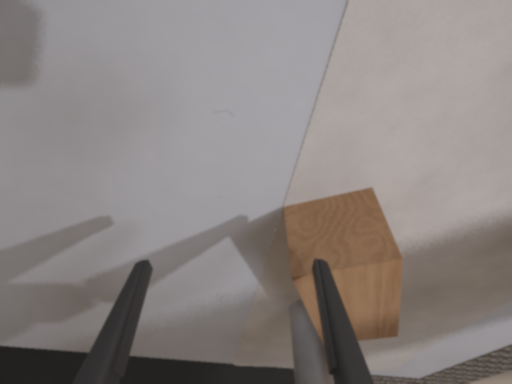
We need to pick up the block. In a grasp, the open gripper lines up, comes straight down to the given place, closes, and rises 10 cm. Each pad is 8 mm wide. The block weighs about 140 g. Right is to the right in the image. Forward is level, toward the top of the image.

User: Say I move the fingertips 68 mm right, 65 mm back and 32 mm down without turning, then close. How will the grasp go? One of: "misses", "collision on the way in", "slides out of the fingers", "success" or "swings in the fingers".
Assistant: success
